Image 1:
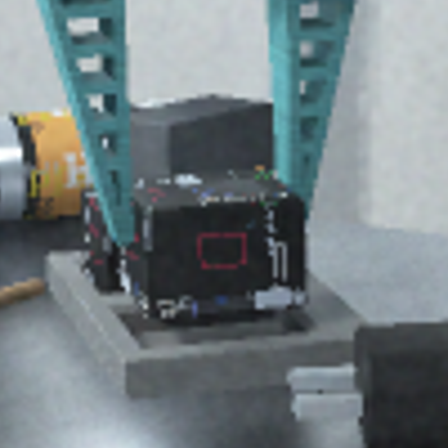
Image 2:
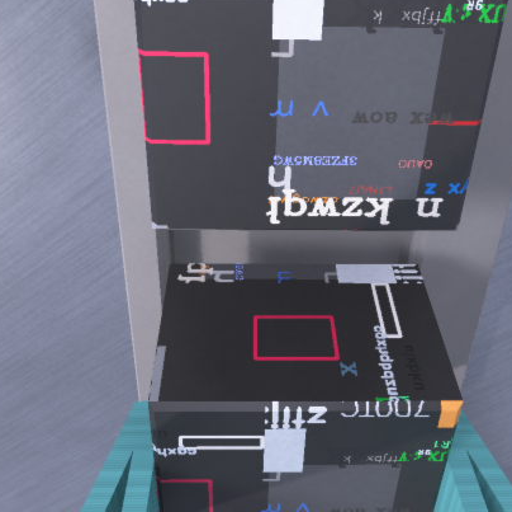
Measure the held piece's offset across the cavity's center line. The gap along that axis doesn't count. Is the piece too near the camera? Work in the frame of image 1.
No
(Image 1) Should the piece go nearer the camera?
Yes
